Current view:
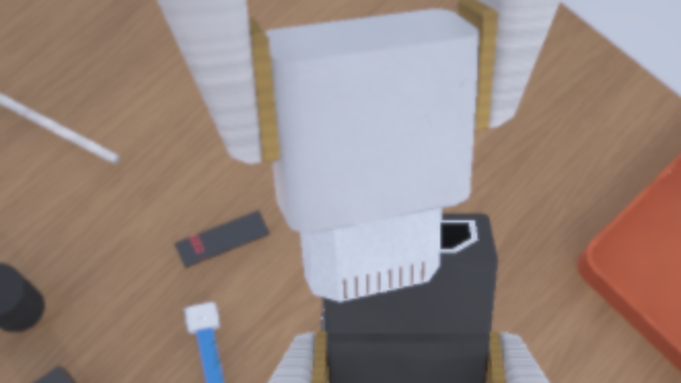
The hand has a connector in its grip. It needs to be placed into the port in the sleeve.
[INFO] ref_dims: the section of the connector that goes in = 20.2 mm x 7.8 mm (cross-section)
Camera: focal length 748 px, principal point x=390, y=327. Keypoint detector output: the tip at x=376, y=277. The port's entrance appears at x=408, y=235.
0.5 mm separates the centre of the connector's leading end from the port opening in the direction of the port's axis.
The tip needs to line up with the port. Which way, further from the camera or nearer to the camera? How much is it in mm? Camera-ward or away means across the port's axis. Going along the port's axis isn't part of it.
13.5 mm further
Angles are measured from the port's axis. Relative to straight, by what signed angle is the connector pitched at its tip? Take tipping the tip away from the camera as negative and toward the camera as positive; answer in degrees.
-2°
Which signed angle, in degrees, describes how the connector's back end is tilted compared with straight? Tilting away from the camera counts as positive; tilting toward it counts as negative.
-2°
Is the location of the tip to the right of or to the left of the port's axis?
left
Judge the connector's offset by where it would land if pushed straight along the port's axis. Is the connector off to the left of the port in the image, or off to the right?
It's off to the left.
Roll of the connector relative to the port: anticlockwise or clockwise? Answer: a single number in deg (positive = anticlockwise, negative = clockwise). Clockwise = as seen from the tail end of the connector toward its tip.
20
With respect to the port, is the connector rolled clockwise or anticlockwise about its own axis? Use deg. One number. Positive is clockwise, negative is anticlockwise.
-20
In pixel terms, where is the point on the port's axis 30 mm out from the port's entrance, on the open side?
x=411, y=52
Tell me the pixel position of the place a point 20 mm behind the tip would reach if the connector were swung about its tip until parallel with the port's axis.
x=374, y=155
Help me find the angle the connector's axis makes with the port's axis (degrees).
3
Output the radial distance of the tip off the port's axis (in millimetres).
14.5
